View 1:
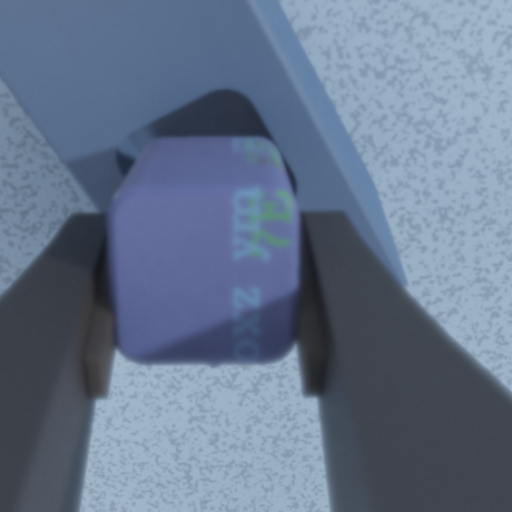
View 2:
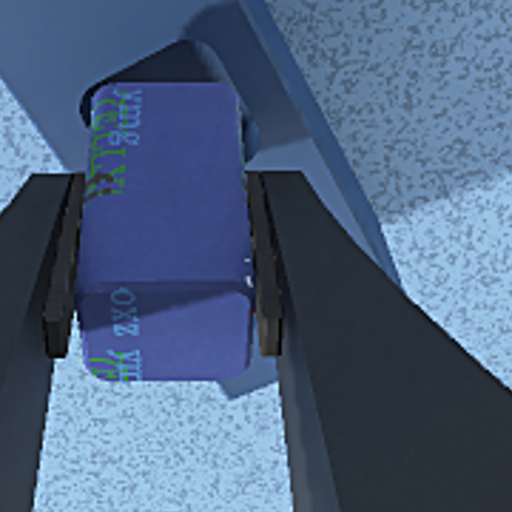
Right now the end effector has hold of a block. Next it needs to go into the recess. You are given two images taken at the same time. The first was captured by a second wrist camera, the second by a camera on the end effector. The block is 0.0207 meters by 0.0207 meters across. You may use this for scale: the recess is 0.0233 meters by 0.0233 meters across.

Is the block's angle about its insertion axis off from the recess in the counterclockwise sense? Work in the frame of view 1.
No.

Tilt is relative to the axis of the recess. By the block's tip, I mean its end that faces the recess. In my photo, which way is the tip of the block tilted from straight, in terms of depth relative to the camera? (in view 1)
Away from the camera

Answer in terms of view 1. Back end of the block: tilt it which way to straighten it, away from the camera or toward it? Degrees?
Away from the camera, 16°

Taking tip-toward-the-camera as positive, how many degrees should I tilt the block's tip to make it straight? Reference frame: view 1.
16 degrees

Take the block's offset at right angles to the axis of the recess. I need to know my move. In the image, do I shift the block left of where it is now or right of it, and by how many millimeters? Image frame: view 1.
Left of it, 0.6 mm

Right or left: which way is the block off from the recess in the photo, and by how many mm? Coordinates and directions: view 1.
Right, 0.6 mm

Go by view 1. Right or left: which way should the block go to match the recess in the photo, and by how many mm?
Left, 0.6 mm

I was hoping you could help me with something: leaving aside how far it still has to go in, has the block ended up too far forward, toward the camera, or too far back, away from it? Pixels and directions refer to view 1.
back

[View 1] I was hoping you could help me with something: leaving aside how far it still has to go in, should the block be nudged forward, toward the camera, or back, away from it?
forward
